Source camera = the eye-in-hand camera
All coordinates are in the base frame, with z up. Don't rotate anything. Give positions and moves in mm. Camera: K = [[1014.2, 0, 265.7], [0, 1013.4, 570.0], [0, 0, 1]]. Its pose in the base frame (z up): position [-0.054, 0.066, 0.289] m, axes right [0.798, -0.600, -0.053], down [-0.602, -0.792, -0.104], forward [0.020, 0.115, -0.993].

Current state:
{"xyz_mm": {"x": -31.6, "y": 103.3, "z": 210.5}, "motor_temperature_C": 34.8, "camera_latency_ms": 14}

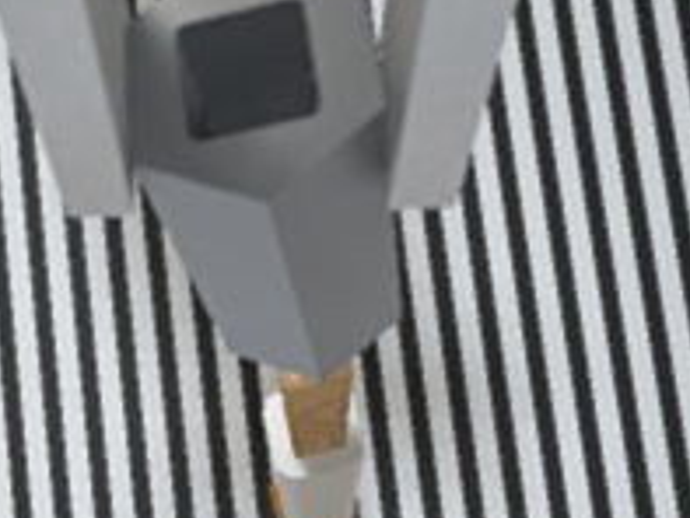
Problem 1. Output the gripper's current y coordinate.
103.3
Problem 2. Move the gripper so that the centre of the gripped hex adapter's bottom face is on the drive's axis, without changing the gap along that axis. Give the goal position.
{"x": -29.9, "y": 105.1, "z": 210.5}
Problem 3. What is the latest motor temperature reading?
34.8 C
